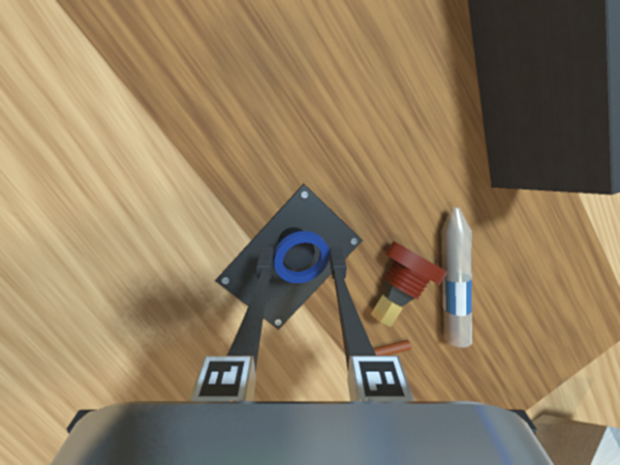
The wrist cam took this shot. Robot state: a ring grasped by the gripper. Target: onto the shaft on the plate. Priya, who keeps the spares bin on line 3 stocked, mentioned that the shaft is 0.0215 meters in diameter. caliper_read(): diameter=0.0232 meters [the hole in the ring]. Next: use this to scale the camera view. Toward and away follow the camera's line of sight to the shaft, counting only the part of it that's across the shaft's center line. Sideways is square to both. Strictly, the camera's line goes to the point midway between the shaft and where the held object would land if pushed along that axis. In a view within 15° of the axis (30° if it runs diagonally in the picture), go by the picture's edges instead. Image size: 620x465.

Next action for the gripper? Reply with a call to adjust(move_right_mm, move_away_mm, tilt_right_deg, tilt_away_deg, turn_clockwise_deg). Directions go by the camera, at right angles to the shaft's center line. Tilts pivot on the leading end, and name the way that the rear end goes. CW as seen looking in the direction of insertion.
adjust(-0.7, -0.3, 0, -17, 0)
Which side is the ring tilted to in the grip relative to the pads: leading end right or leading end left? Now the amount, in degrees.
Can't tell exactly from this view: probably between 35.0° left and 4.0° left. A closer look or another angle would help.
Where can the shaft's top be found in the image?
(297, 252)
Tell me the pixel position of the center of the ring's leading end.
(300, 255)
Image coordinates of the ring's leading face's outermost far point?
(309, 275)
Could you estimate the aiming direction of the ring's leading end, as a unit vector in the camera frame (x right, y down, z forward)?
[-0.25, -0.44, 0.86]
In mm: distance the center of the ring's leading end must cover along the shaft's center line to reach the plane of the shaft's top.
8.4 mm
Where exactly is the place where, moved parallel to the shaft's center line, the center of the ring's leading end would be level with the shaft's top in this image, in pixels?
(298, 251)
